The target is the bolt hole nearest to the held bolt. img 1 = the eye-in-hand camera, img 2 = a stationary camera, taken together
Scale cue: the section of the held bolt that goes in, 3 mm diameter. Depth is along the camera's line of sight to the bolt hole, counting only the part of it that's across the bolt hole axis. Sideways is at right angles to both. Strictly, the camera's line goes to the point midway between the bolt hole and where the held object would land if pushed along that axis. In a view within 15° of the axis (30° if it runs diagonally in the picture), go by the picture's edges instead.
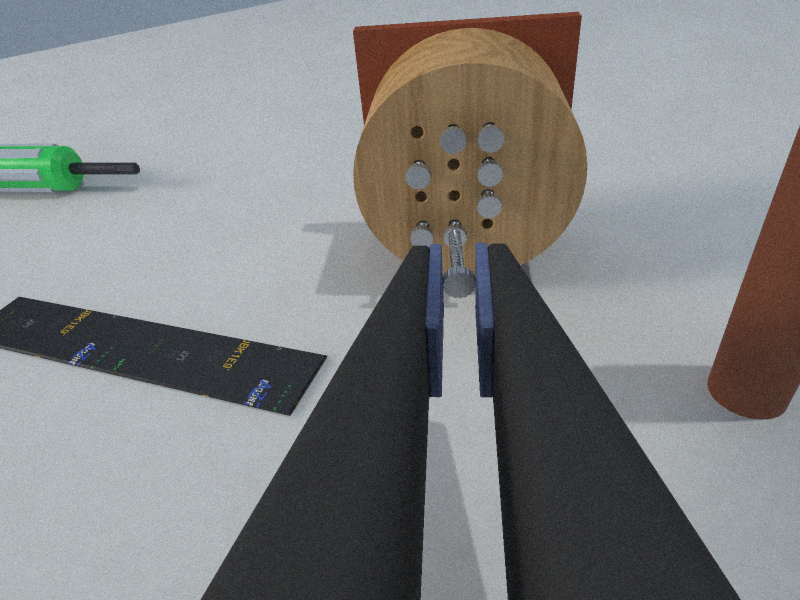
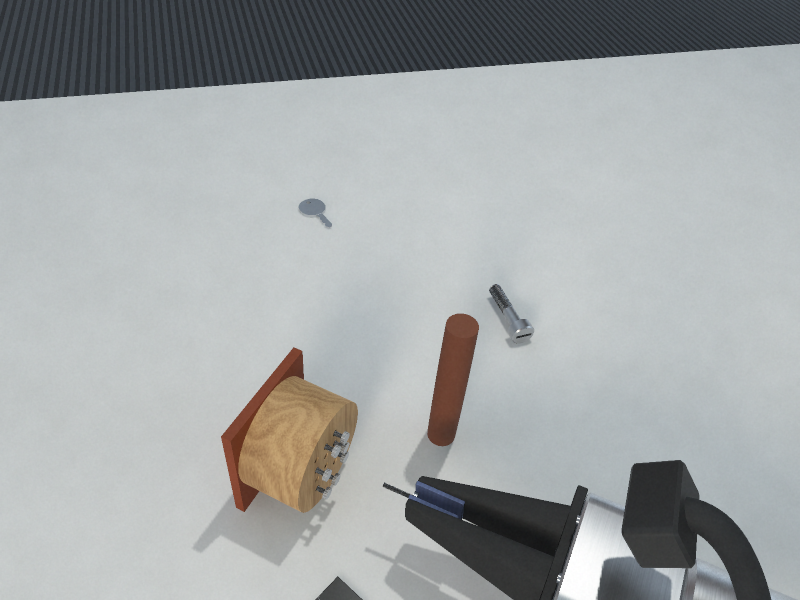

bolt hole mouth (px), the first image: [453, 164]
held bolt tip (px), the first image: [454, 233]
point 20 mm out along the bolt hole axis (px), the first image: [453, 196]
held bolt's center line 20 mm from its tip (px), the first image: [459, 284]
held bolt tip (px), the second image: [383, 484]
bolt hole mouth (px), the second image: [325, 456]
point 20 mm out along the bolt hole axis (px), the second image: [356, 470]
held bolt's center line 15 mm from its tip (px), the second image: [407, 495]
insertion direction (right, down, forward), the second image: [-0.90, -0.36, 0.27]
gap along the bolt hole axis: 37 mm
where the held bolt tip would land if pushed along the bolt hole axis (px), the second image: [326, 457]
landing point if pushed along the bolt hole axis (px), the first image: [453, 167]

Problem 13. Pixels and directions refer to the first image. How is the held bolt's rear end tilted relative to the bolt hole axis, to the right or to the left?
right

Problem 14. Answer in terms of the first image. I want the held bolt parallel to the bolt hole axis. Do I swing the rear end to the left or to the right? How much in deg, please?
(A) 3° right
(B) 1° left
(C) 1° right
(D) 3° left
D

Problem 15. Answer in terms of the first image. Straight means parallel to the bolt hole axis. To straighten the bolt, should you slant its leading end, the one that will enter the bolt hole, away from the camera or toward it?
away

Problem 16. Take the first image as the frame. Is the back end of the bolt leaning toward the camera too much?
No

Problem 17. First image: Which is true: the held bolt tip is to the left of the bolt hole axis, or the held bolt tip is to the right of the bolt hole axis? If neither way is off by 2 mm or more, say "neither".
neither

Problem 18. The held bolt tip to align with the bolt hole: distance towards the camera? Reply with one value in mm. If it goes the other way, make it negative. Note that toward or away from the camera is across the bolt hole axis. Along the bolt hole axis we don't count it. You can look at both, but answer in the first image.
1

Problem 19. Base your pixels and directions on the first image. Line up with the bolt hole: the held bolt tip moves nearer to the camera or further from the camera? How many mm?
nearer, 1 mm

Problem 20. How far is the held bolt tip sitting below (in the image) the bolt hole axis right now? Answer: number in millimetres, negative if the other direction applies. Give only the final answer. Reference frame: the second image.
0
